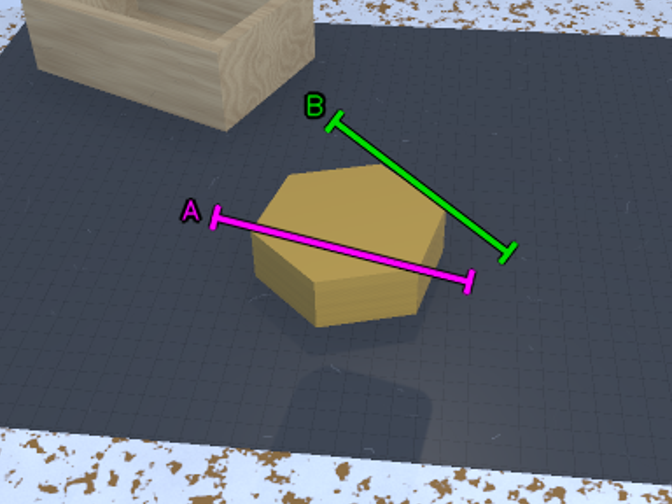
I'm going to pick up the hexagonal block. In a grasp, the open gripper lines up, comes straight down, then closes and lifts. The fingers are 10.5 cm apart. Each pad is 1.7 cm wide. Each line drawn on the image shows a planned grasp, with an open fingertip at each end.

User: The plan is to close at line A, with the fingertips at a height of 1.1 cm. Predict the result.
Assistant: It's held firmly, and lifts cleanly.
